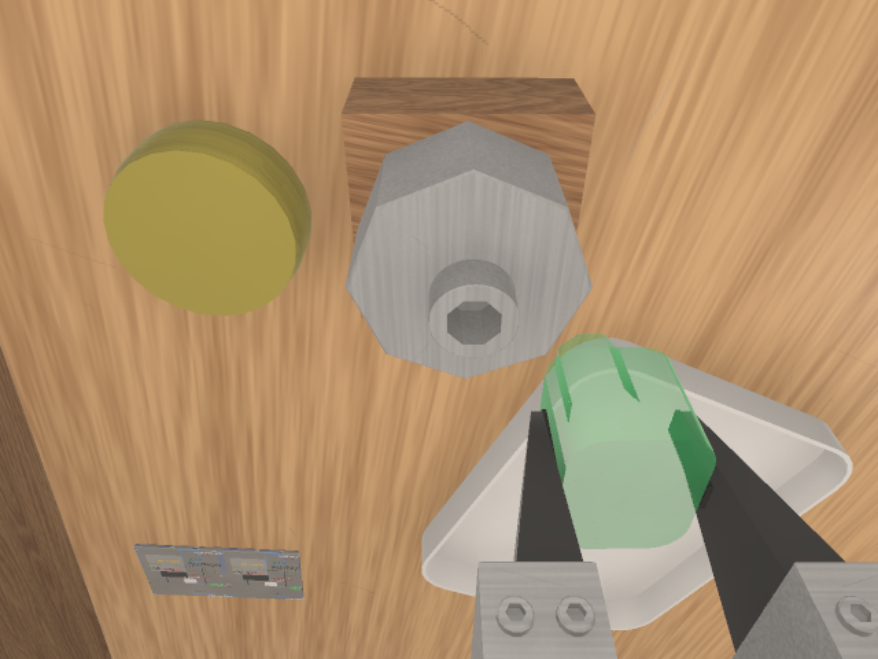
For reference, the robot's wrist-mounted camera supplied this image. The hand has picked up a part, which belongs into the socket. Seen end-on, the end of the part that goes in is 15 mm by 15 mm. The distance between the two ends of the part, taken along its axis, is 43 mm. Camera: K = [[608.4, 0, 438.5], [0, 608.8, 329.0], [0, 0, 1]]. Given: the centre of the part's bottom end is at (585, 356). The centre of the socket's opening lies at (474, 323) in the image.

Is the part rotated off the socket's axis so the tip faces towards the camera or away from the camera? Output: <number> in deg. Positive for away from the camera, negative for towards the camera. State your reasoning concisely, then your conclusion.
If it were straight, the part would be seen about 42° from end-on
It's seen about 42° from end-on
Its rear end leans 42 - 42 = 0°
Answer: 0
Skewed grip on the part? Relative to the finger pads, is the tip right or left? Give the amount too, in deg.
1 degree left
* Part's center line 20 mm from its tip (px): (604, 414)
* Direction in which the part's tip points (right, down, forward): [-0.01, -0.61, 0.80]
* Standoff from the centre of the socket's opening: 21.3 mm
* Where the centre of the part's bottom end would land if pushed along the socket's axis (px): (571, 306)
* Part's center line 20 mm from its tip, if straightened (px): (603, 415)
